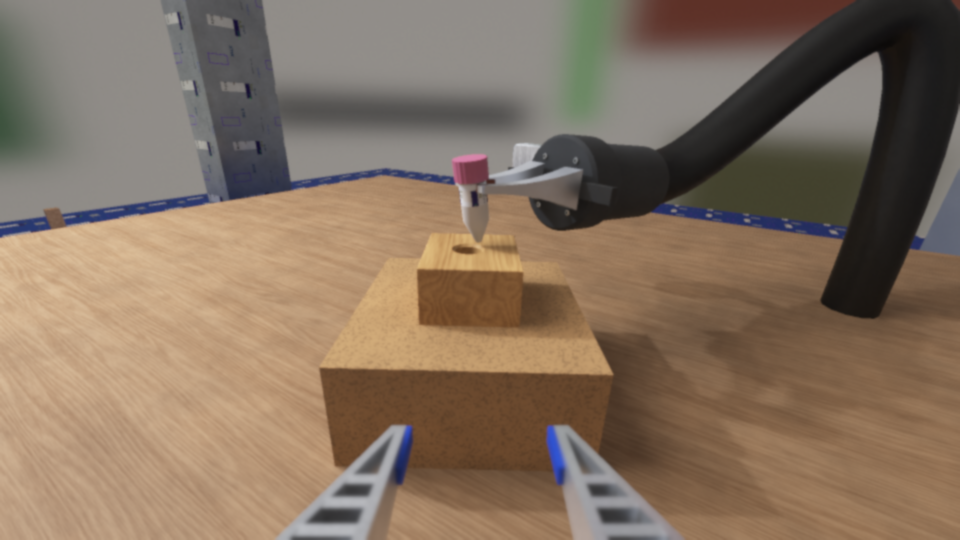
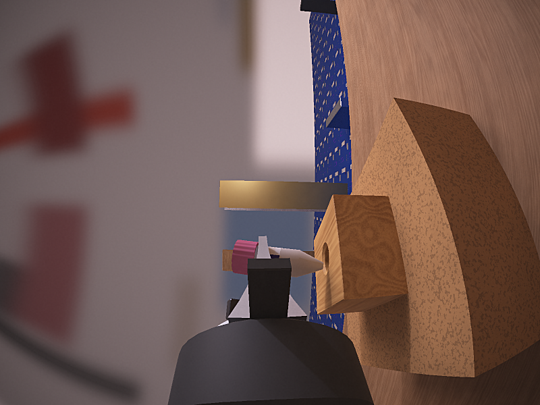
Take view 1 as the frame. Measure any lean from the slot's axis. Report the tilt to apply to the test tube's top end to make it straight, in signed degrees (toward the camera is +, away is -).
-5°
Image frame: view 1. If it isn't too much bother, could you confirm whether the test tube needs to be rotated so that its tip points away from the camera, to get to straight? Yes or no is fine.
No
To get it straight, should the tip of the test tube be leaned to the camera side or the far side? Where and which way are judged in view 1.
Lean it 5° to the camera side.
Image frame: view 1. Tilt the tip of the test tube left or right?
Left
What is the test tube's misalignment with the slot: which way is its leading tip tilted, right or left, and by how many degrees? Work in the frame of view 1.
Right, 7 degrees
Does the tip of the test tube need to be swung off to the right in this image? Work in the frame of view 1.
No.
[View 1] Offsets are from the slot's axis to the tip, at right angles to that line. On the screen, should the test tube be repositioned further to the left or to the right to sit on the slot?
It should be repositioned further to the left.
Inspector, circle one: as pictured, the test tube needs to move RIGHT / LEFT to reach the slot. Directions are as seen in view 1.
Left
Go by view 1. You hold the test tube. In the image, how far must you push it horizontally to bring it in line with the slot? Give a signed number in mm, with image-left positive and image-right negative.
+7.8 mm
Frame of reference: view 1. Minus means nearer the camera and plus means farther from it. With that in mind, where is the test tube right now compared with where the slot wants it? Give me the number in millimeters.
+6.8 mm
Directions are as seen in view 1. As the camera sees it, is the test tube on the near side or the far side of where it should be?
the far side
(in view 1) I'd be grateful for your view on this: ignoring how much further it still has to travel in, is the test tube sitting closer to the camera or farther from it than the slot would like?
farther
